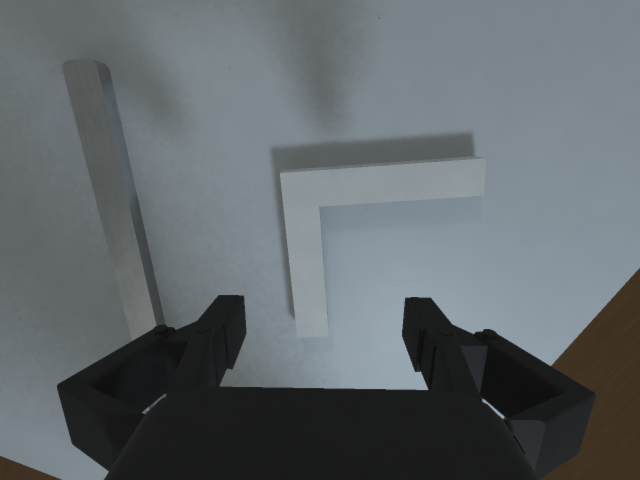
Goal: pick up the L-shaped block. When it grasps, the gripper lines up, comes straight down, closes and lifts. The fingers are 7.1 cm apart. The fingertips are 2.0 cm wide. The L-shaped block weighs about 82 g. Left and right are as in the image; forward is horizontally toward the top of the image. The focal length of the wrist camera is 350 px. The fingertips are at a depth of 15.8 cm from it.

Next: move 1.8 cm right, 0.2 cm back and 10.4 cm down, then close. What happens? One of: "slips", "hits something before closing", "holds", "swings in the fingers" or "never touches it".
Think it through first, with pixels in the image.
Open fingertips: [301, 245] and [397, 246]
Their height above the table: -0.3 cm
Way in: a finger hits the L-shaped block at [298, 267].
Answer: hits something before closing

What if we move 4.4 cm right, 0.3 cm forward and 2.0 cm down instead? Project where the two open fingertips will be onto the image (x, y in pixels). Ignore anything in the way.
[340, 290] and [482, 292]

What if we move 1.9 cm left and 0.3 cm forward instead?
[203, 308] and [361, 310]

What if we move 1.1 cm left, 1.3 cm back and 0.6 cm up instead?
[220, 347] and [379, 349]

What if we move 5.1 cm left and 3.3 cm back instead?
[145, 375] and [292, 377]
